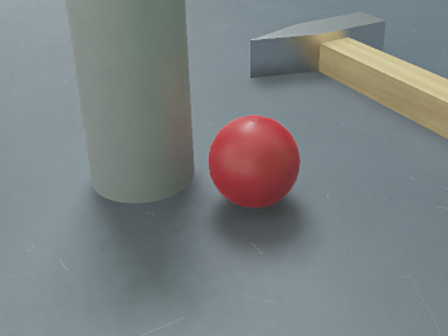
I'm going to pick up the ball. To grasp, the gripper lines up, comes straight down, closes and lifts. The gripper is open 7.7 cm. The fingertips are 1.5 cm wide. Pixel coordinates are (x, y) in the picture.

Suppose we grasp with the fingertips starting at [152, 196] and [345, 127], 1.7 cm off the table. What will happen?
It's held firmly, and lifts cleanly.
